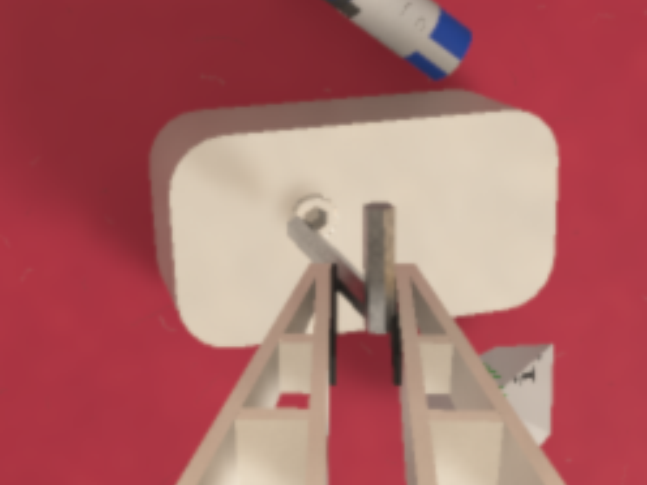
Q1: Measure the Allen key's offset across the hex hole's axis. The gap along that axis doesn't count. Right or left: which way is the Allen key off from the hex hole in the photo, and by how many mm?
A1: Left, 5 mm
